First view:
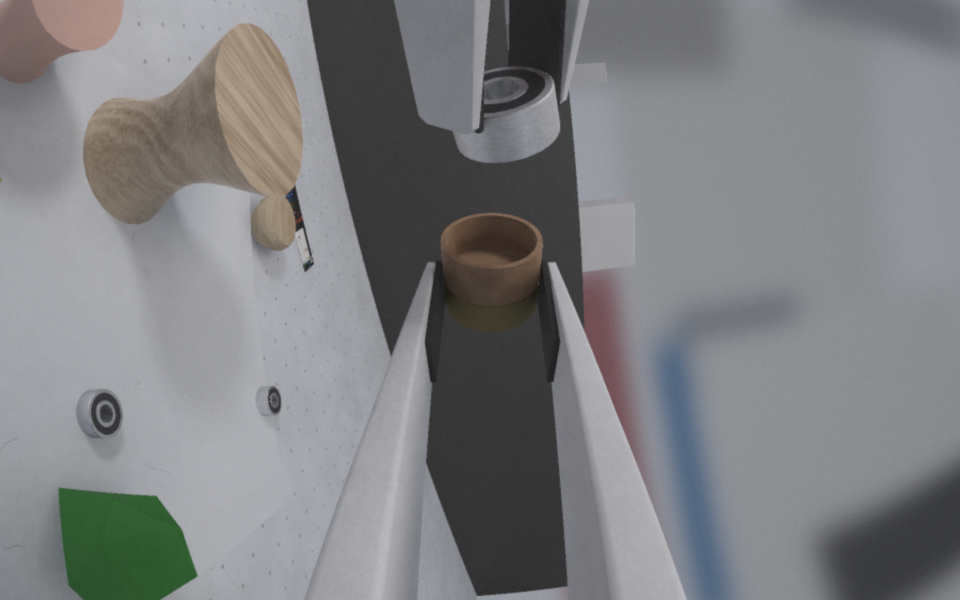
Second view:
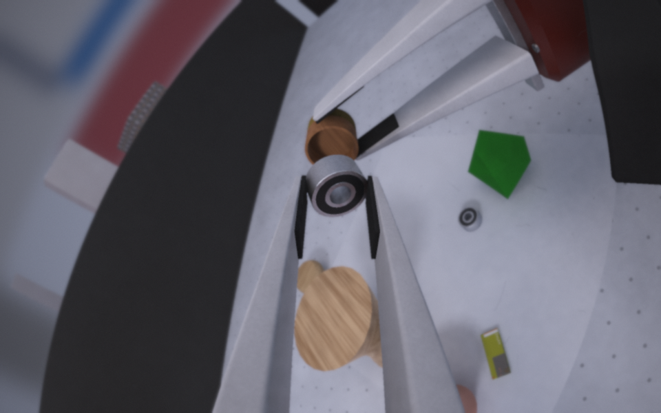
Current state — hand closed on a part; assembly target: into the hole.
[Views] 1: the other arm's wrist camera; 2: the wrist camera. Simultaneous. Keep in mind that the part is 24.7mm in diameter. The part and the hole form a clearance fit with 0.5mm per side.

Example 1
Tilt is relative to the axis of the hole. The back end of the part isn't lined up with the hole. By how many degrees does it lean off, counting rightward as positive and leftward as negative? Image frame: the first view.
-12°
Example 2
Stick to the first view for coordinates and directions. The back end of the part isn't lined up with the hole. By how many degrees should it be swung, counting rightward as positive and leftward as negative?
+12°
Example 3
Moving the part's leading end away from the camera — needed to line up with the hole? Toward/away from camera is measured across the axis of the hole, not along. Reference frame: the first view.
Yes
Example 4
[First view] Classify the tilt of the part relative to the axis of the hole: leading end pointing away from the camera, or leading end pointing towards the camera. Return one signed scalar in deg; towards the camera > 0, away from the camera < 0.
-13
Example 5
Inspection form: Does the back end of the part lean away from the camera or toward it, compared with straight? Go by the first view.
The back end leans 13° toward the camera.
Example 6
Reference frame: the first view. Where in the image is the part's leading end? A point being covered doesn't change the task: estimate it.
(507, 131)
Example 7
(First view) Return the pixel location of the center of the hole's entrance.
(491, 238)
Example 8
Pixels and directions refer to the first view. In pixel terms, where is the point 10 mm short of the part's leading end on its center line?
(499, 95)
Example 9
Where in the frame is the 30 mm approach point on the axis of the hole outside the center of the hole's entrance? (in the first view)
(492, 136)
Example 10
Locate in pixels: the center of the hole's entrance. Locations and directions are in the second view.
(331, 149)
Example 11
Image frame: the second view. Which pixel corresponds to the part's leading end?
(332, 178)
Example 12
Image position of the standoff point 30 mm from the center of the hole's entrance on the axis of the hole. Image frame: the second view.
(330, 184)
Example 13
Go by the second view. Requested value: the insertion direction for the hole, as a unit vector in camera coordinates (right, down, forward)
[0.00, -0.67, 0.74]
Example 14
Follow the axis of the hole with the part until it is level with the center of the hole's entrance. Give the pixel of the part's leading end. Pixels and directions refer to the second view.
(332, 140)
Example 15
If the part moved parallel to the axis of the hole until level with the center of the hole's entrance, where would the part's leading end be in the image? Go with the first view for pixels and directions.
(504, 246)
